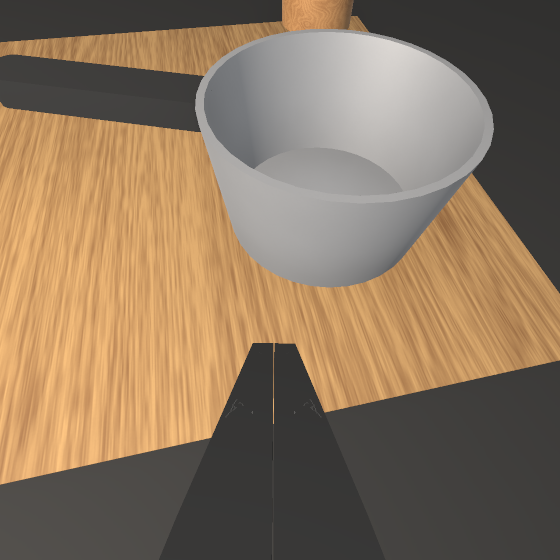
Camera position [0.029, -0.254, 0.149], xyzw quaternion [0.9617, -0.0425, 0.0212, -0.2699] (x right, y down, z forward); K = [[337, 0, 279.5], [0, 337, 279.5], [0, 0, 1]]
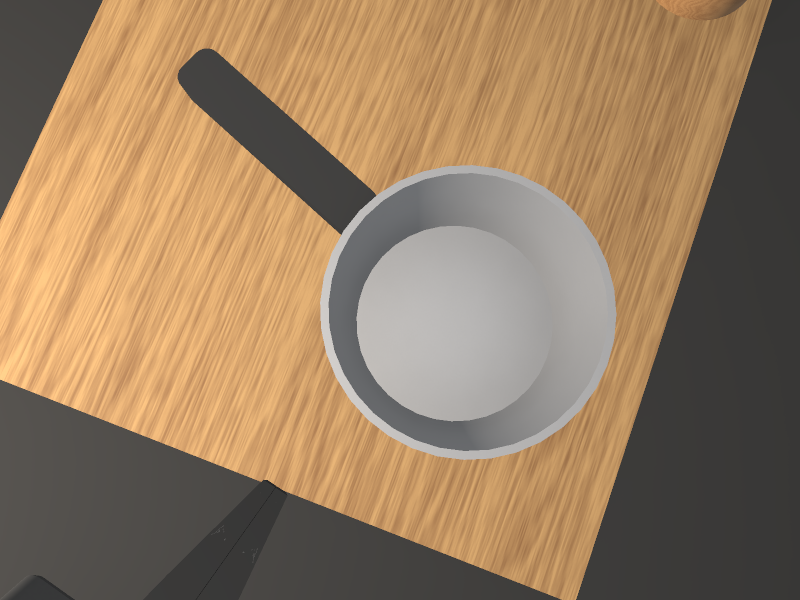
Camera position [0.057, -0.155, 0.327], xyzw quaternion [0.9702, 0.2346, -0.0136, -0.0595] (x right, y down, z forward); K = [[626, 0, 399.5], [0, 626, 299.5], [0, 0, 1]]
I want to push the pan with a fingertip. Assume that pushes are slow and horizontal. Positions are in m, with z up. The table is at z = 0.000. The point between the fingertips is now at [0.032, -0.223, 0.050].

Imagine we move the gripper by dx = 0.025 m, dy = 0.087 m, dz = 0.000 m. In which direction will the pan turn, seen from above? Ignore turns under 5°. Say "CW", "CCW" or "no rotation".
no rotation

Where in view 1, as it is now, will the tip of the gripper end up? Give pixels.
[314, 162]

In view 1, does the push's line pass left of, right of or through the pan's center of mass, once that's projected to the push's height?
Through it

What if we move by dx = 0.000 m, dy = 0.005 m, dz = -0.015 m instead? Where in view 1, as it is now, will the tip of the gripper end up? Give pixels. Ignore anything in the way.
[272, 361]
